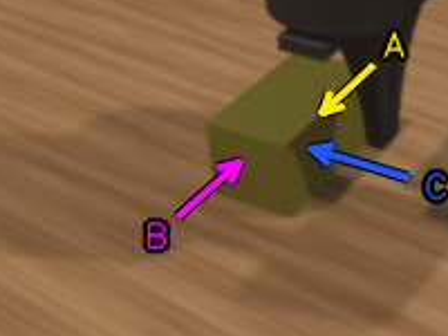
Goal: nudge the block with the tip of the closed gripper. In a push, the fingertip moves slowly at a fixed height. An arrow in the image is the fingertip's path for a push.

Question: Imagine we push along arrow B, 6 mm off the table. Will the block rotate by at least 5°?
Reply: Yes
